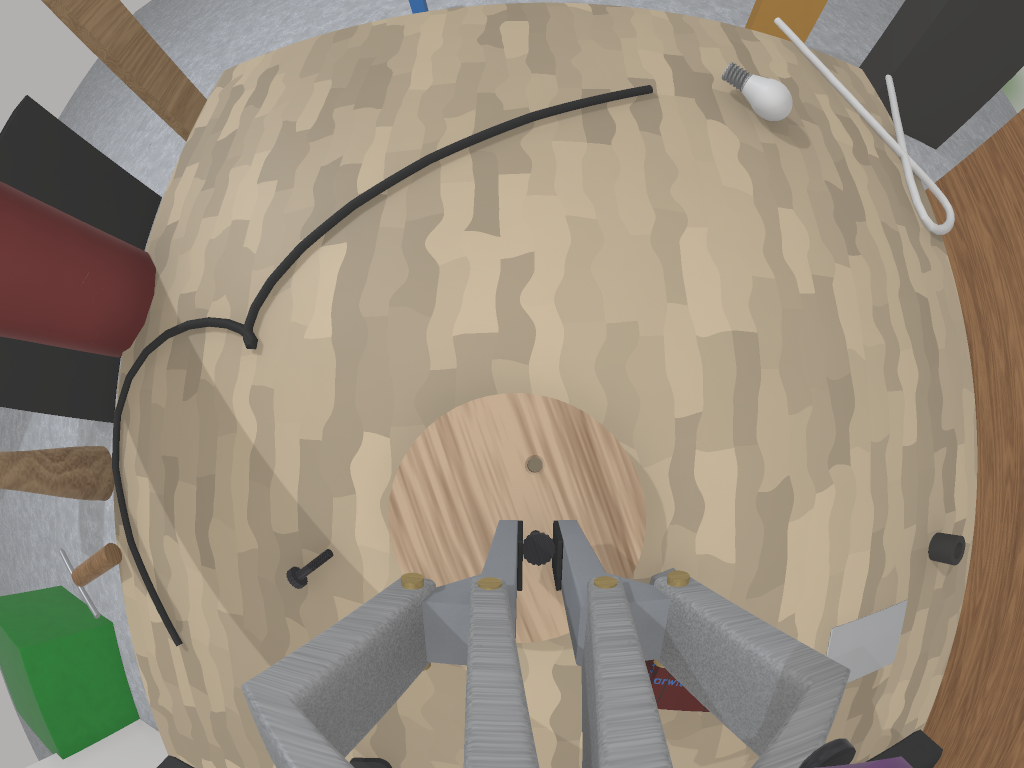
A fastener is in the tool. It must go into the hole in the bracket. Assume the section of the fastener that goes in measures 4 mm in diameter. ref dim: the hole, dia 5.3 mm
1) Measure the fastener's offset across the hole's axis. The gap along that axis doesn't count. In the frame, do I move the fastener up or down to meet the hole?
up
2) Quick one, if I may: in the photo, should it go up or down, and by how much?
Up, 24.4 mm
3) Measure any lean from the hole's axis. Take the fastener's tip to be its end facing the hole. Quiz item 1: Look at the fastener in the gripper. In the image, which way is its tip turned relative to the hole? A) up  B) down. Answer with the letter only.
B
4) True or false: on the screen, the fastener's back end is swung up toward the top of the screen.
True
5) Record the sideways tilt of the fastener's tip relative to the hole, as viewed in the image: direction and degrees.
Left, 2.5°
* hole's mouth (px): (534, 465)
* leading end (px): (535, 535)
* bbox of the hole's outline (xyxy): [527, 457, 542, 472]
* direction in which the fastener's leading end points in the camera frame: [0.02, 0.19, 0.98]
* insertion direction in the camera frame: [0.06, 0.15, 0.99]
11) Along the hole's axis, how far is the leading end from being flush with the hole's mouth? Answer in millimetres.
Hard to tell from nearly end-on: about 0 to 3 mm. A side view would help.
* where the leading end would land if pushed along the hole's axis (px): (535, 535)
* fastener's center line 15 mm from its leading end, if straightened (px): (535, 545)
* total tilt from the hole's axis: 3.3°
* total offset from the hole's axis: 24.4 mm
